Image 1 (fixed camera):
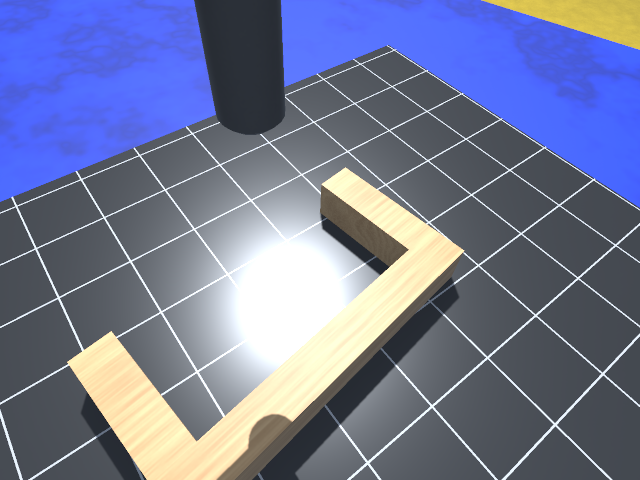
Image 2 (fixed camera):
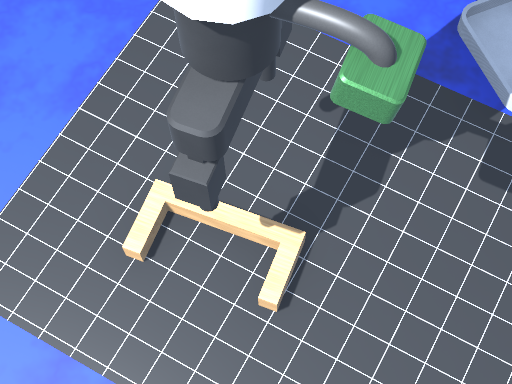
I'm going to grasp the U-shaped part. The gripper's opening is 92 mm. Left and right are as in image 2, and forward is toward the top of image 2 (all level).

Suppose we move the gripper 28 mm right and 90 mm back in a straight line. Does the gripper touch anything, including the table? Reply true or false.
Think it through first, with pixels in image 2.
Path of the gripper's tip: [238, 136] to [281, 261]
Height above the table: 91 mm to 91 mm
Nothing is in the way.
Answer: false
